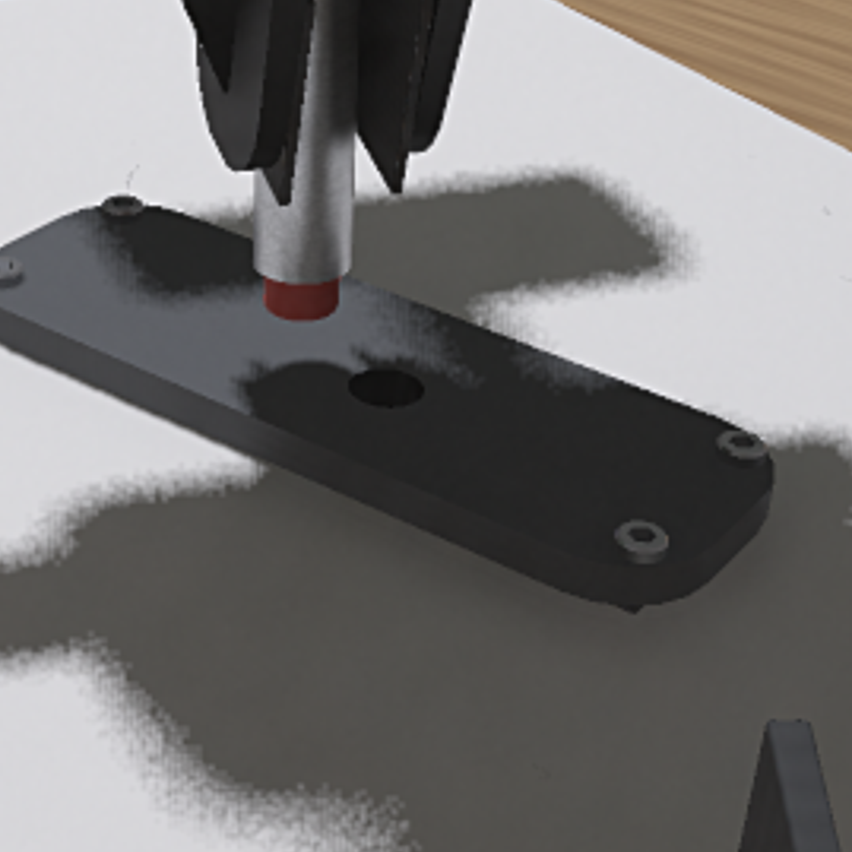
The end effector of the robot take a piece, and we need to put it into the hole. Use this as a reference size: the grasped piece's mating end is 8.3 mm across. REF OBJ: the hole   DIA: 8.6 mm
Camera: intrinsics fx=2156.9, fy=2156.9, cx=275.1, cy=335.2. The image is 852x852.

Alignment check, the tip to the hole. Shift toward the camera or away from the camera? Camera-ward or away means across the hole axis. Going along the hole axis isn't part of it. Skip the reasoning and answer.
Toward
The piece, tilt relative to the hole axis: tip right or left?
Right
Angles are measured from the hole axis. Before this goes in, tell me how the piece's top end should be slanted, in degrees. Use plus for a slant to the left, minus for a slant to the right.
-1.7°
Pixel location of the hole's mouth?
(386, 387)
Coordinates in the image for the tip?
(301, 305)
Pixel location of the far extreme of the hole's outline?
(386, 368)
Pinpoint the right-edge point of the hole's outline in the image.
(424, 390)
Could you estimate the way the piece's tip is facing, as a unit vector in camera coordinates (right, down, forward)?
[-0.01, 0.88, 0.47]
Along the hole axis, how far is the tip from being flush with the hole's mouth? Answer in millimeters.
8.9 mm
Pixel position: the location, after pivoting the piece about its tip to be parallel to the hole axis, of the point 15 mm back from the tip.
(307, 182)
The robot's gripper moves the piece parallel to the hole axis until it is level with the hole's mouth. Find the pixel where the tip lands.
(297, 374)
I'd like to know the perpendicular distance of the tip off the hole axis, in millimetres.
10.1
